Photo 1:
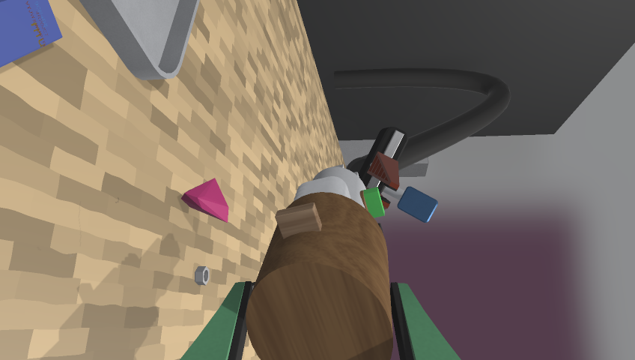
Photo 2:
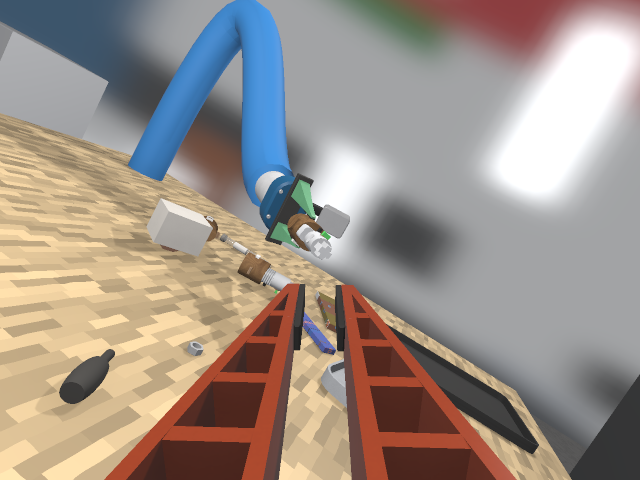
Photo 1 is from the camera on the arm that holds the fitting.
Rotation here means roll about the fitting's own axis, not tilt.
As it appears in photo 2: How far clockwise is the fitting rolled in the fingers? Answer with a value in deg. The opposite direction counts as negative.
17

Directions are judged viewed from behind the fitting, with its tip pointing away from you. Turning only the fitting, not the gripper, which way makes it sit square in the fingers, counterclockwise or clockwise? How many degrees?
clockwise, 17°

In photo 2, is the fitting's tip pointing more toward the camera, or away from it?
toward

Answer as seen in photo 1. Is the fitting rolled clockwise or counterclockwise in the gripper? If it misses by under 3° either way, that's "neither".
counterclockwise

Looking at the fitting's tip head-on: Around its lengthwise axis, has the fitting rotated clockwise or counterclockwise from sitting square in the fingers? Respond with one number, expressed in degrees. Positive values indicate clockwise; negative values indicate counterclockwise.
17
